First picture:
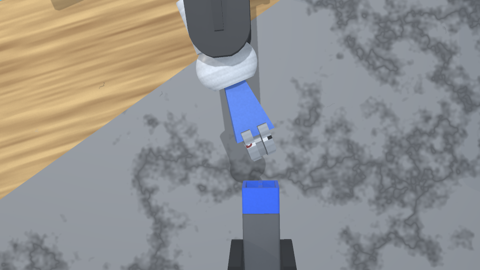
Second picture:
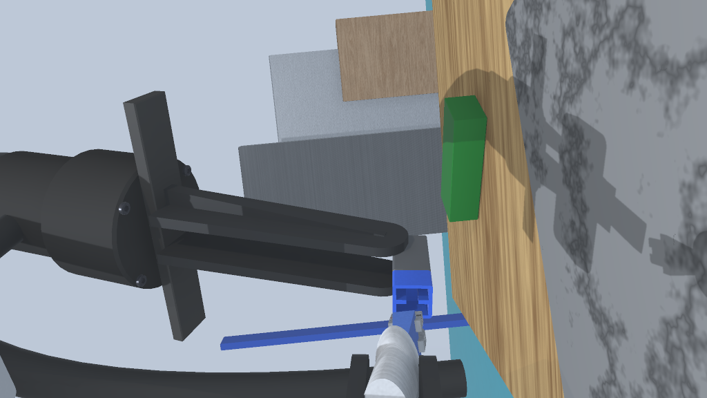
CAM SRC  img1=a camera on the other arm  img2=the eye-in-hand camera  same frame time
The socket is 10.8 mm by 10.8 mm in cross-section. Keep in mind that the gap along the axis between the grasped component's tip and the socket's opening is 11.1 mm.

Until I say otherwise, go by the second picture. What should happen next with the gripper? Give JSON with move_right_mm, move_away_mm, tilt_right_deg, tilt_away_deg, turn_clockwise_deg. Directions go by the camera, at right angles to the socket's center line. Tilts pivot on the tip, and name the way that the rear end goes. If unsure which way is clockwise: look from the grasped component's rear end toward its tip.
{"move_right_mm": 1.4, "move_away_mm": -1.0, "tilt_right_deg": 5, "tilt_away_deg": 21, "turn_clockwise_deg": 10}

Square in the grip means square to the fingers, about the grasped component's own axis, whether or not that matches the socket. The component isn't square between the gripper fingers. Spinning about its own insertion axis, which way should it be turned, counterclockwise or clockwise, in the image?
clockwise

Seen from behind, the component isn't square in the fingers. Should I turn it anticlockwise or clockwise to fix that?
clockwise
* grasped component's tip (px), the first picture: (262, 154)
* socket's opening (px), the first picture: (260, 184)
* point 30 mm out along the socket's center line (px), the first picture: (258, 102)
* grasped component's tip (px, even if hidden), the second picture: (409, 325)
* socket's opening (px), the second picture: (412, 302)
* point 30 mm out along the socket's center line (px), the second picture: (415, 365)
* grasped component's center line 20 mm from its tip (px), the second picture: (403, 348)
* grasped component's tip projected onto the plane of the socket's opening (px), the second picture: (408, 304)
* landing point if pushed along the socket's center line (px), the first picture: (263, 184)
